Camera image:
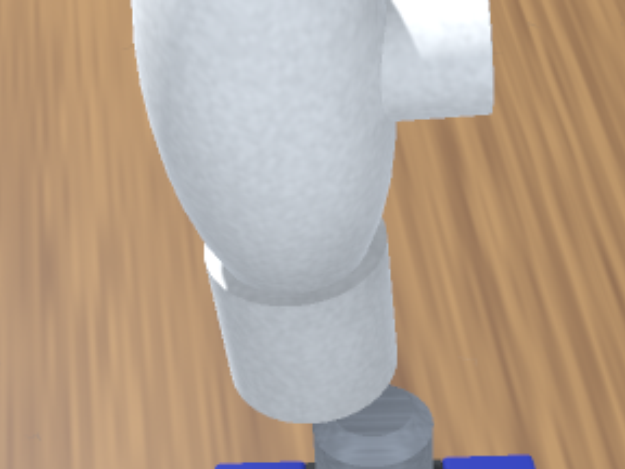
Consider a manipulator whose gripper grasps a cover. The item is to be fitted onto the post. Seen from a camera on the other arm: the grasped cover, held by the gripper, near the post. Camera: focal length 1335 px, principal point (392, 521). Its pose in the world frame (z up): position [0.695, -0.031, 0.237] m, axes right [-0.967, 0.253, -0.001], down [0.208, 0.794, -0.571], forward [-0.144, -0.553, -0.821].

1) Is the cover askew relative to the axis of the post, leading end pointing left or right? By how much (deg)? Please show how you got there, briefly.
Leading end at (314, 362)
30 mm back along its center line: (273, 102)
If it were straight, that would be at (294, 78)
The difference has a component of 21.8 px left
At about 12.48 px/mm, that's 21.8 / 12.48 = 1.7 mm
Its back end leans asin(1.7 / 30) = 3° that way, so its leading end points right
Answer: right, 3°
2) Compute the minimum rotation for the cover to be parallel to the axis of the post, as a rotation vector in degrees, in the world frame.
[5, -4, 0]
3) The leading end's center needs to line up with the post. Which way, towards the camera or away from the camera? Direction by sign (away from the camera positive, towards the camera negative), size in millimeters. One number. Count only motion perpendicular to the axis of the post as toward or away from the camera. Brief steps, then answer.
Leading end at (314, 362), post at (372, 408)
Gap along the axis ≈ 1.1 mm
Pushed straight on, it lands at (315, 370)
Its miss has a component of 40.7 px away from the camera
Scale that way ≈ 6.9 px/mm
Offset = 40.7 / 6.9 = 5.9 mm
Answer: -5.9
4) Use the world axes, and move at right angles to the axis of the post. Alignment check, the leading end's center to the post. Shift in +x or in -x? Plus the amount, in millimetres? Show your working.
Move right ≈ 5.4 mm, along [-0.98, 0.20, 0.00]
Move away from the camera ≈ -5.9 mm, along [-0.19, -0.97, -0.14]
x: 5.4 × -0.98 + -5.9 × -0.19 = -4.2 mm
Answer: -x, 4.2 mm
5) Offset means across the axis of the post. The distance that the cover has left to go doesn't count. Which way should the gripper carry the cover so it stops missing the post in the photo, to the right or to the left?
It should carry it to the right.
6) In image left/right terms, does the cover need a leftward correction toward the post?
No
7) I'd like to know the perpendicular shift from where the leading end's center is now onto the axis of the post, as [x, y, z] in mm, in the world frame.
[-4.1, 6.8, 0.8]
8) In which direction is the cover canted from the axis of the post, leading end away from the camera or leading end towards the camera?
away
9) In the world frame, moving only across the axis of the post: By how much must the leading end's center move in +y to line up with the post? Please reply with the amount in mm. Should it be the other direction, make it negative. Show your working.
Move right ≈ 5.4 mm, along [-0.98, 0.20, 0.00]
Move away from the camera ≈ -5.9 mm, along [-0.19, -0.97, -0.14]
y: 5.4 × 0.2 + -5.9 × -0.97 = 6.8 mm
Answer: +6.8
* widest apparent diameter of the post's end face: 80 px
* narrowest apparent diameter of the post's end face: 54 px
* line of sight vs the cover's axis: 44°
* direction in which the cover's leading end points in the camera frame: [0.06, 0.59, 0.80]
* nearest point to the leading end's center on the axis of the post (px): (372, 400)
